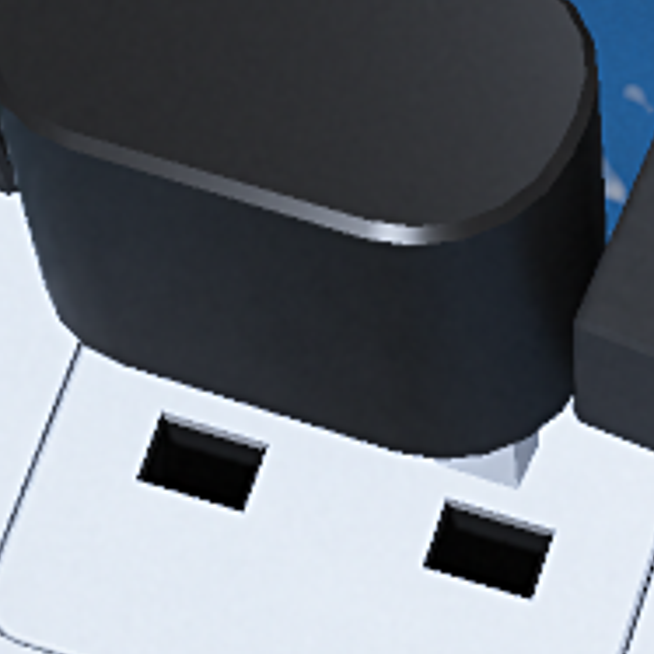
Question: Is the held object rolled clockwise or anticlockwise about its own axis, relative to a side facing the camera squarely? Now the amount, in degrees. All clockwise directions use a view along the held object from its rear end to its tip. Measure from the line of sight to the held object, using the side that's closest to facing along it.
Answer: 31° clockwise
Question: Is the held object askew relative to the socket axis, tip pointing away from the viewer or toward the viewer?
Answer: Toward
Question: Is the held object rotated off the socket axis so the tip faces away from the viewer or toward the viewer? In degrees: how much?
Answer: 2° toward
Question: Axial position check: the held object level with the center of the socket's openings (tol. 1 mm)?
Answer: No
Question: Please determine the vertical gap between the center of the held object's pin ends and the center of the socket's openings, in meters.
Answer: 0.009
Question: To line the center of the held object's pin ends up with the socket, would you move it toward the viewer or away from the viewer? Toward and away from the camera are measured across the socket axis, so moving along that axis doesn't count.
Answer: Toward
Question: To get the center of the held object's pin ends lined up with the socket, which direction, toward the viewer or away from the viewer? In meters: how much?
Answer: 0.003 m toward
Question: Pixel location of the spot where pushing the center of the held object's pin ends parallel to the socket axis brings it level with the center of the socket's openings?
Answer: (337, 469)
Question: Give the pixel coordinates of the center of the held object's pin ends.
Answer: (344, 412)
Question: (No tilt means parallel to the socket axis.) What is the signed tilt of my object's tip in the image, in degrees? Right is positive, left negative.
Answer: 9°
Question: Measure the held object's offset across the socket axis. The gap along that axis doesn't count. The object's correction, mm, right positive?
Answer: 1 mm
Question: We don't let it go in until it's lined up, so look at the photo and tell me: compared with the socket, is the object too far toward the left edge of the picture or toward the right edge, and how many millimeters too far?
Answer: Toward the left edge, 1 mm
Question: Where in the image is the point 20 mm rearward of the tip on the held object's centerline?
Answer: (319, 257)
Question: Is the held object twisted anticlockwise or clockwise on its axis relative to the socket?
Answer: Clockwise
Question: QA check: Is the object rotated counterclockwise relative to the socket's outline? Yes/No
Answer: No
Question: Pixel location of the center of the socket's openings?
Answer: (345, 505)
